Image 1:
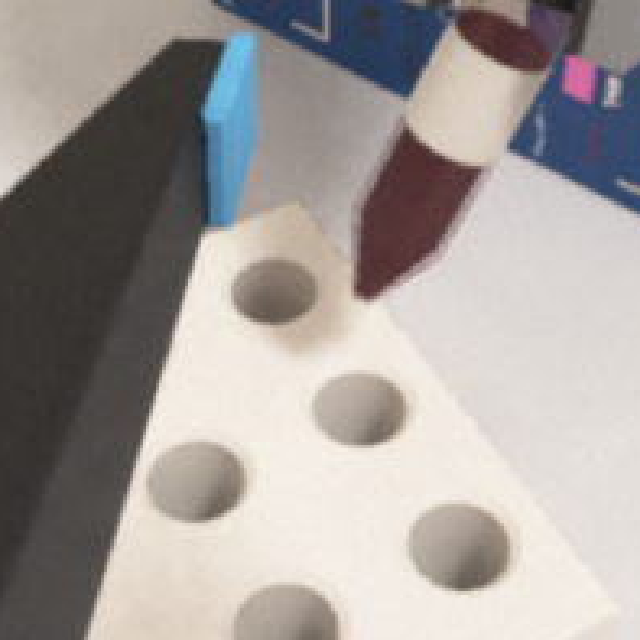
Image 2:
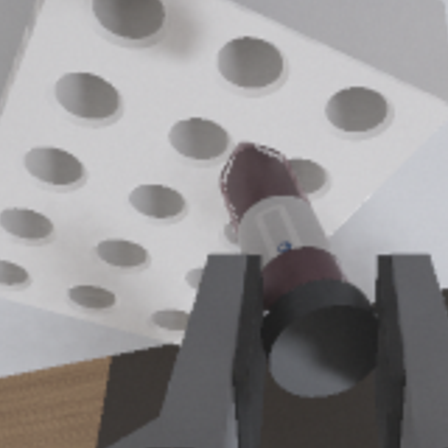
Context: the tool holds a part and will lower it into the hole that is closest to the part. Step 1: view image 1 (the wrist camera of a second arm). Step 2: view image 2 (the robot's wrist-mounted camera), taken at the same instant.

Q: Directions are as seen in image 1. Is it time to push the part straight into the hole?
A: Not yet. Tilt the part's rear end 22.3° left and 9.4° towards the camera, pivoting on its tip. Then push it straight in.
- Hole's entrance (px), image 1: (359, 402)
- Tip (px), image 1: (361, 296)
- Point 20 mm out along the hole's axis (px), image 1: (361, 321)
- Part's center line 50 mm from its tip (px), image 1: (500, 44)
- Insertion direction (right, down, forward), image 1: [0.02, 0.78, 0.63]
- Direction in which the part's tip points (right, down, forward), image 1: [-0.37, 0.80, 0.48]
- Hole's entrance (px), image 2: (249, 68)
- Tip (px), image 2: (243, 148)
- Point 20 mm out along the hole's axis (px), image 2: (245, 128)
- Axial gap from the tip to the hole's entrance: 26 mm
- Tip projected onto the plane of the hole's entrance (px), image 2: (249, 68)
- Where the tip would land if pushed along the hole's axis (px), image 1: (359, 402)
